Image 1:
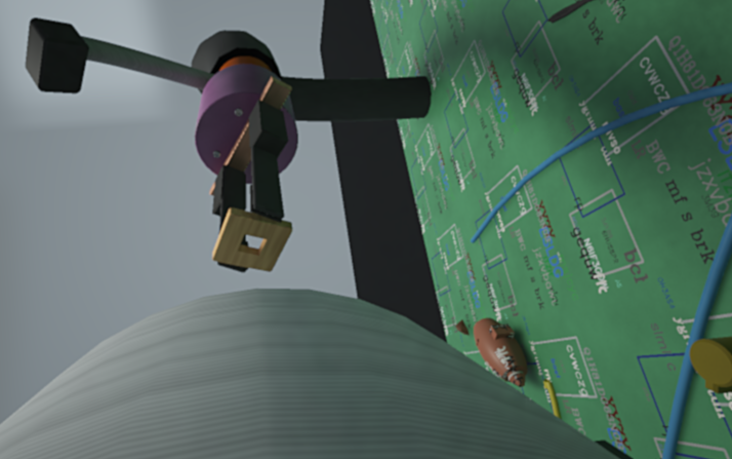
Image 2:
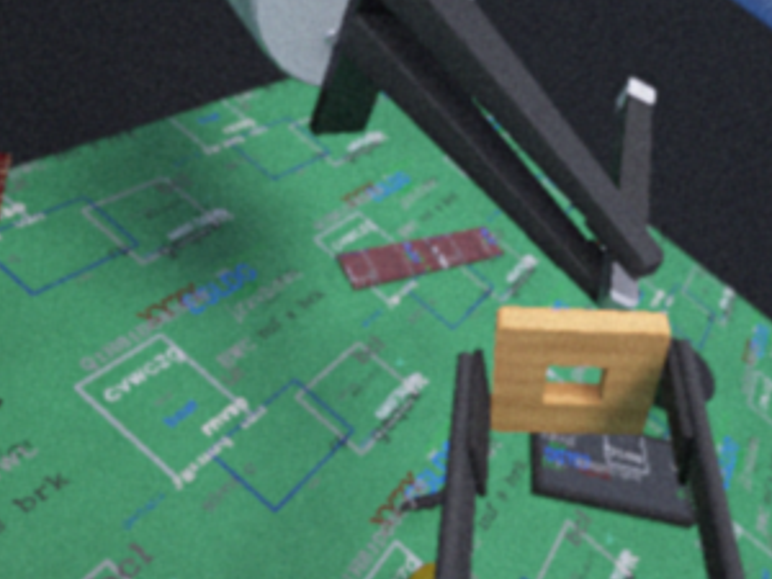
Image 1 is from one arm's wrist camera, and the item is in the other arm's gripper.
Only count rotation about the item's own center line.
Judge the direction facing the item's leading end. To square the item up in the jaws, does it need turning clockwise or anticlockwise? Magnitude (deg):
Clockwise, 8°

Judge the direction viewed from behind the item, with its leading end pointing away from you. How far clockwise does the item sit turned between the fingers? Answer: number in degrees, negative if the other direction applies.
8

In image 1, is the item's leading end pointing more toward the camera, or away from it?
Toward

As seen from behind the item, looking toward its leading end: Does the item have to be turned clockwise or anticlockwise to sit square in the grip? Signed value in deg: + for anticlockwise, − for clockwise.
8
